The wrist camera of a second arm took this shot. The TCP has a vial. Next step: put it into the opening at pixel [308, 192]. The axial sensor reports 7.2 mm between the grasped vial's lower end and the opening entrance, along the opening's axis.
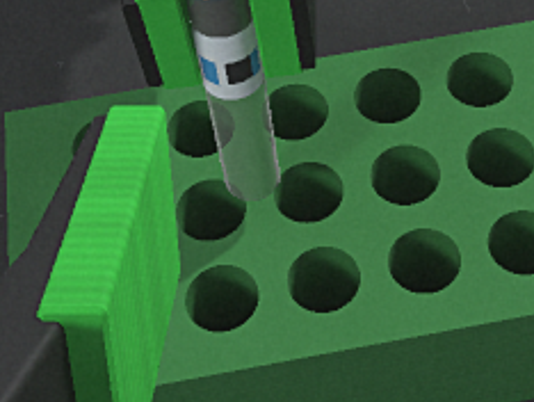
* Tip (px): (253, 180)
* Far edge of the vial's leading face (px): (249, 160)
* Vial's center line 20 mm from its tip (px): (240, 114)
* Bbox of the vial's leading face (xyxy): [228, 160, 277, 201]
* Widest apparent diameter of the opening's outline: 71 px
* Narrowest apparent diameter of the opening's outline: 60 px
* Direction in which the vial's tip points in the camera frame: [0.03, 0.60, 0.80]
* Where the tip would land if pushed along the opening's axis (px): (258, 200)

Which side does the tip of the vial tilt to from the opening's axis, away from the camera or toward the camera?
Toward

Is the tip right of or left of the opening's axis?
Left

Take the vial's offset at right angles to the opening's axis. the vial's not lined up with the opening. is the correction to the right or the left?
to the right
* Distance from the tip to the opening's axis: 9.5 mm
